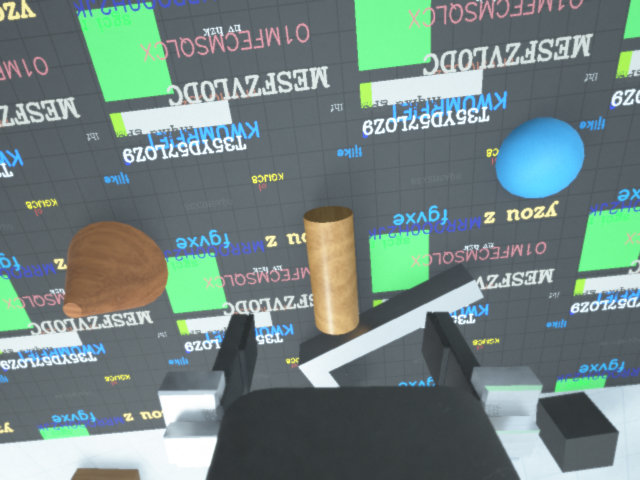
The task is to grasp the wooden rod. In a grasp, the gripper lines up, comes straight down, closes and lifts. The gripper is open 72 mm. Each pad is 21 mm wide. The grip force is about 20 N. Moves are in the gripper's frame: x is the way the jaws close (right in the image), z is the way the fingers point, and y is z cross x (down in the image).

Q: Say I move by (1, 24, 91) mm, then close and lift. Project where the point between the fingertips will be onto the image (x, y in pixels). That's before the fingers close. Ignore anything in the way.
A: (332, 277)

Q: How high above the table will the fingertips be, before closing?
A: 17 mm

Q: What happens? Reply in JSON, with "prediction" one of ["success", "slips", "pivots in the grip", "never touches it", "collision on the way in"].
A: {"prediction": "success"}

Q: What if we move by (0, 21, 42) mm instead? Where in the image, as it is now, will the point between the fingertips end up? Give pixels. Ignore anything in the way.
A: (334, 315)

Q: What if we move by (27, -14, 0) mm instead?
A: (404, 304)

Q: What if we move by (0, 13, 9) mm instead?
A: (338, 344)

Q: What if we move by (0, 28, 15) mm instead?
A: (337, 359)
